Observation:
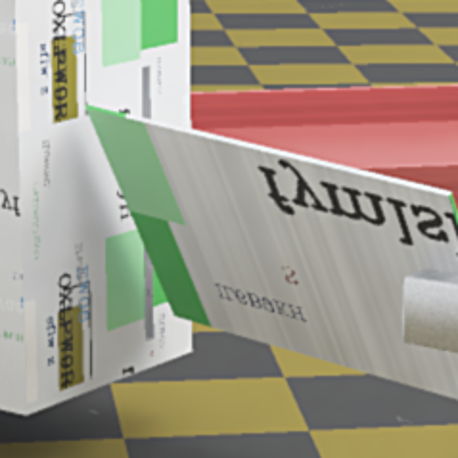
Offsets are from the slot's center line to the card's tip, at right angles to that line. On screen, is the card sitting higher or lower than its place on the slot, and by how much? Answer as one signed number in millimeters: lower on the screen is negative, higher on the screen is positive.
-2.2 mm

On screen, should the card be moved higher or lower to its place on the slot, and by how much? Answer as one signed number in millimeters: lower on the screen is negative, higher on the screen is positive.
+2.2 mm

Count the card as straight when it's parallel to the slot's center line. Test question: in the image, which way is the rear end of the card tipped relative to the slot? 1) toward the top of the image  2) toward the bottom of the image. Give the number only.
2

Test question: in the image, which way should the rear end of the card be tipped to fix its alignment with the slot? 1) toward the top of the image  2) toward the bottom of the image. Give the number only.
1

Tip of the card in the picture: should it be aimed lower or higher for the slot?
lower

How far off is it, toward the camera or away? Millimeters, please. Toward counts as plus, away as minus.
+7.7 mm

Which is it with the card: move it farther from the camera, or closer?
Move it farther from the camera, 7.7 mm.

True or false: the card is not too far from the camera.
True

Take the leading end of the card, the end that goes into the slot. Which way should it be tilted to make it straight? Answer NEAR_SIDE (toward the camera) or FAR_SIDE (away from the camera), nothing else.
NEAR_SIDE

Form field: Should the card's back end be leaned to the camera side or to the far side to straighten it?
The back end should be leaned 4° to the far side.

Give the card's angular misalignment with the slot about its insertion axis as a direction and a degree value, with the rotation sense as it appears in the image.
anticlockwise 29 deg

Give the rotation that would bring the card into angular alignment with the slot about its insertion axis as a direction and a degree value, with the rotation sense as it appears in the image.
clockwise 29 deg

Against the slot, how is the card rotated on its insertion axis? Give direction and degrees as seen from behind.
Anticlockwise 29°
